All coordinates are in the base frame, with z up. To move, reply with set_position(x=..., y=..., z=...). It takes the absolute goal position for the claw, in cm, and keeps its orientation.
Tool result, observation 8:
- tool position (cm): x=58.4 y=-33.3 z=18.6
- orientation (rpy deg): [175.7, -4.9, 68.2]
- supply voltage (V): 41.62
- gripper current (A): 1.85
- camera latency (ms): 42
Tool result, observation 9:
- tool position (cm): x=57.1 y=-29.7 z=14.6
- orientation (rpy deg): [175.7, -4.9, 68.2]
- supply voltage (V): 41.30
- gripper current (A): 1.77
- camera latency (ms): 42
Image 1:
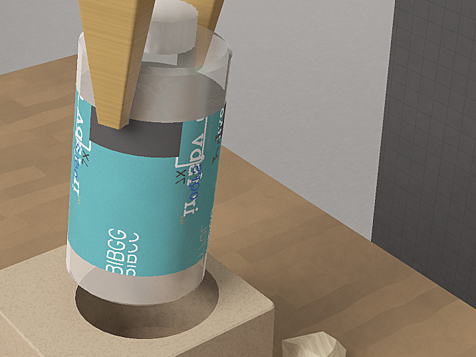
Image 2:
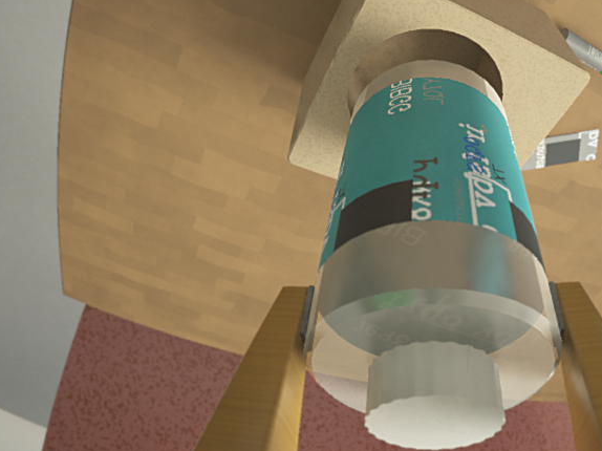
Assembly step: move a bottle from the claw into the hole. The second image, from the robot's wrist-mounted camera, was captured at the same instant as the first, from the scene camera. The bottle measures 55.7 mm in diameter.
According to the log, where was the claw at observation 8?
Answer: x=58.4 y=-33.3 z=18.6
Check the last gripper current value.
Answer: 1.77 A
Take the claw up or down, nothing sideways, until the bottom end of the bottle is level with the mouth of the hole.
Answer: set_position(x=57.1, y=-29.7, z=13.5)
